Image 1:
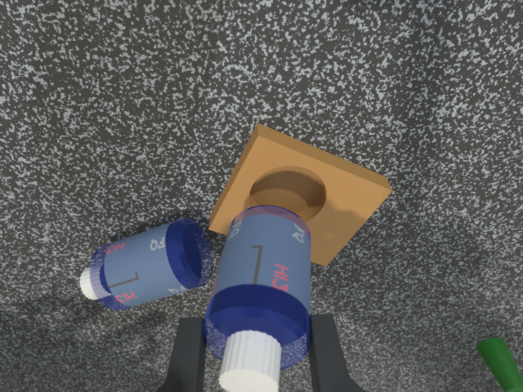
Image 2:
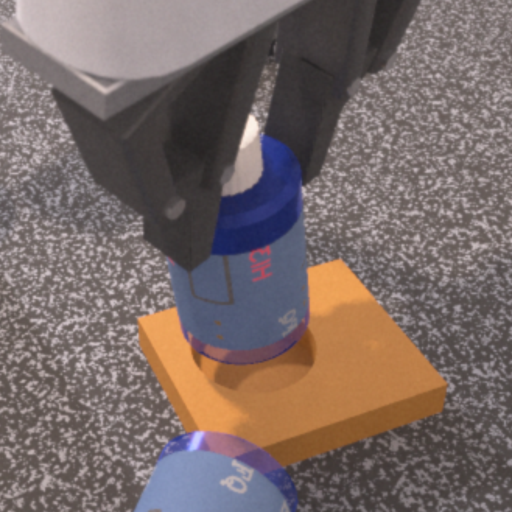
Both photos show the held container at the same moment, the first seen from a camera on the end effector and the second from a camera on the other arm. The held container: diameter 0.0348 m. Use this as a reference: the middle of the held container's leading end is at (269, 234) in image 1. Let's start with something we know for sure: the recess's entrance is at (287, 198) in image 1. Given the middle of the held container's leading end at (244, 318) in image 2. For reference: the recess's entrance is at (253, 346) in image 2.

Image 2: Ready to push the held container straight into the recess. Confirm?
No. Tilt the held container's rear end 6.1° right and 5.6° farther from the camera, pivoting on its leading end. Move the held container 2.6 mm right and 9.5 mm farther from the camera. Then push it straight in.
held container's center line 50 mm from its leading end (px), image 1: (254, 340)
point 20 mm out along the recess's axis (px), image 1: (291, 227)
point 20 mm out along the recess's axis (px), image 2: (255, 294)
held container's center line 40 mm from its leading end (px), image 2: (230, 208)
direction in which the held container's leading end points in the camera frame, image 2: [0.16, 0.72, 0.67]
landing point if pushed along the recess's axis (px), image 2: (243, 369)
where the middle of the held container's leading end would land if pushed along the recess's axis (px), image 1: (268, 204)
